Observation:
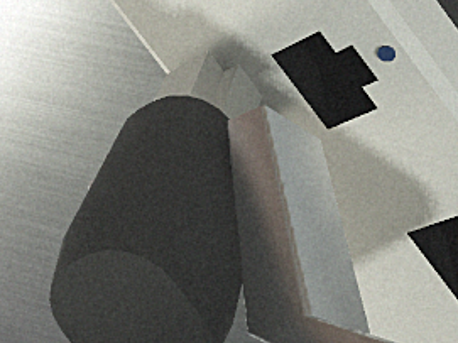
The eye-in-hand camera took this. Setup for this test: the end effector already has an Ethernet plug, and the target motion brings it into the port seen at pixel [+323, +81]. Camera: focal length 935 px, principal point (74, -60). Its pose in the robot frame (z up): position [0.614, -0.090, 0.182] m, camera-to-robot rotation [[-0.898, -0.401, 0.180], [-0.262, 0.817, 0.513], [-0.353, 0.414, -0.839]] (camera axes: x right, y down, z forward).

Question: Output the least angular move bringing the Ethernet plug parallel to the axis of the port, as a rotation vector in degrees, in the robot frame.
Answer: [-7, 1, 0]

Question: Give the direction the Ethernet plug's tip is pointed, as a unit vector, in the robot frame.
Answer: [0.01, 0.12, -0.99]

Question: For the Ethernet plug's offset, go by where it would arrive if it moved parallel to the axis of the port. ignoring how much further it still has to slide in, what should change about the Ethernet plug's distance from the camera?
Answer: make it closer

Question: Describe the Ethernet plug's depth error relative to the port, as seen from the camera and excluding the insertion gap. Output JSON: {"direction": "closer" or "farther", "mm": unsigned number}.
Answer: {"direction": "farther", "mm": 7}

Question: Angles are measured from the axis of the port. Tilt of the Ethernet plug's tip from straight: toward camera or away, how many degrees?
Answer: Away, 7°

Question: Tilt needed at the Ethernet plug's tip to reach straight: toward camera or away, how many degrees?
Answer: Toward, 7°

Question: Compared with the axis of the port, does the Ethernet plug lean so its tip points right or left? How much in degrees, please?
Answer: Left, 1°
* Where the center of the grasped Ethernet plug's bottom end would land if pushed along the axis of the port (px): (216, 94)
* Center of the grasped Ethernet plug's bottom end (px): (214, 98)

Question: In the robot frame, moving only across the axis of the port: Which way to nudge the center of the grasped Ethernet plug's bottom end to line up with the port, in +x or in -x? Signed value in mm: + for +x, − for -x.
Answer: -11

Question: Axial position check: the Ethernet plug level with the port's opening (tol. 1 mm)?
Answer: Yes
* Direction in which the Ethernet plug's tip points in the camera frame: [0.31, -0.32, 0.90]

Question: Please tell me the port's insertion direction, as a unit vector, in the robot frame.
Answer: [0.00, 0.00, -1.00]
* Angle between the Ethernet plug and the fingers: 33°
